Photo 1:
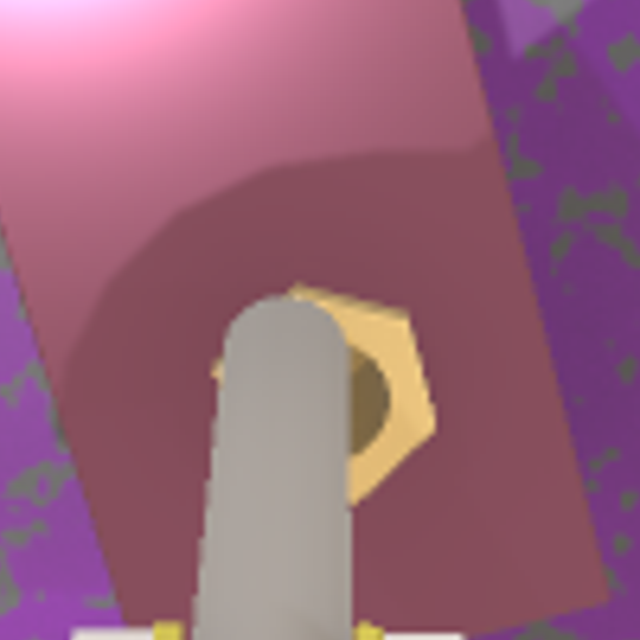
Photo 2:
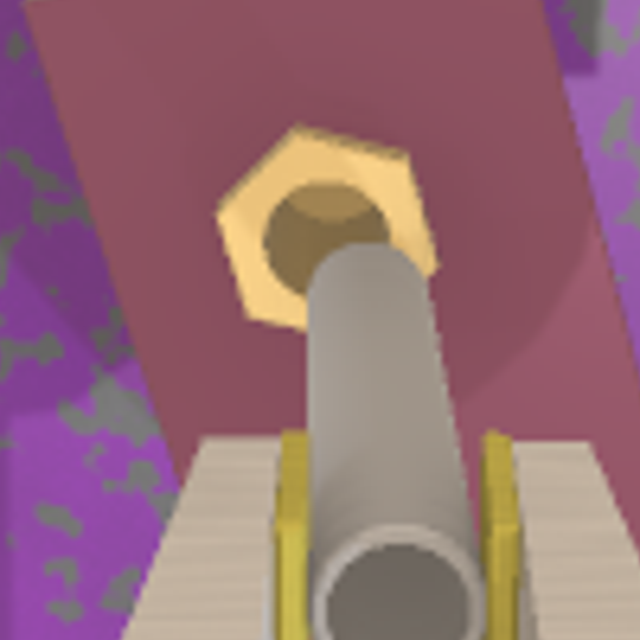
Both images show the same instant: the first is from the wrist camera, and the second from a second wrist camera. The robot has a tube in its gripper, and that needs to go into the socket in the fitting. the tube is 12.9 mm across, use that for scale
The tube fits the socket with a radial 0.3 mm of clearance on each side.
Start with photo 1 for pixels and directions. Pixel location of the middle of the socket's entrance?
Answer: [326, 401]
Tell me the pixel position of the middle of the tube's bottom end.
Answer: [285, 354]
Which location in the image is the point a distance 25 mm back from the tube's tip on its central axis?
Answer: [281, 454]
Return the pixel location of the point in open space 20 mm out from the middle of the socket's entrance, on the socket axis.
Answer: [332, 465]
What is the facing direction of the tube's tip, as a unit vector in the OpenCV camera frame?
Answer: [0.03, -0.39, 0.92]
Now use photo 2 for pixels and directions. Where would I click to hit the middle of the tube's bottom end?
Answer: [368, 301]
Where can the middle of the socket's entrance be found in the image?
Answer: [327, 241]
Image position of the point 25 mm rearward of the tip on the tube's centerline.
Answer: [374, 367]
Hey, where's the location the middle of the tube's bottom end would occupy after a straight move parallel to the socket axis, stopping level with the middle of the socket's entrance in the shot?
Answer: [368, 294]
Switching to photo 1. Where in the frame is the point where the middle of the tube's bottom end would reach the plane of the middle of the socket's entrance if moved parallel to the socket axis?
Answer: [285, 348]
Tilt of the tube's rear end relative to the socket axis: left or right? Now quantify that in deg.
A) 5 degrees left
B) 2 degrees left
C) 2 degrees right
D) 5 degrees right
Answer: B
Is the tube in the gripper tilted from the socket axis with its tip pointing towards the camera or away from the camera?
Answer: Towards
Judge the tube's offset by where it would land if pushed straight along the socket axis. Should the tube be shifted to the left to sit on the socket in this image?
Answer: No
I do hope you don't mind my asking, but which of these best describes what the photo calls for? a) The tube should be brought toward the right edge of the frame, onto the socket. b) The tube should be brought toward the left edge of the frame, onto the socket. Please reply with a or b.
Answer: a
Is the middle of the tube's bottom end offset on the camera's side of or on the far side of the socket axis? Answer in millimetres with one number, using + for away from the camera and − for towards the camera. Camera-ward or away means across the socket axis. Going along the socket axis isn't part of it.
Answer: -6
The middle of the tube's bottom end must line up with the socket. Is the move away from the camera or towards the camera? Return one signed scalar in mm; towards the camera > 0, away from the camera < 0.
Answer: -6
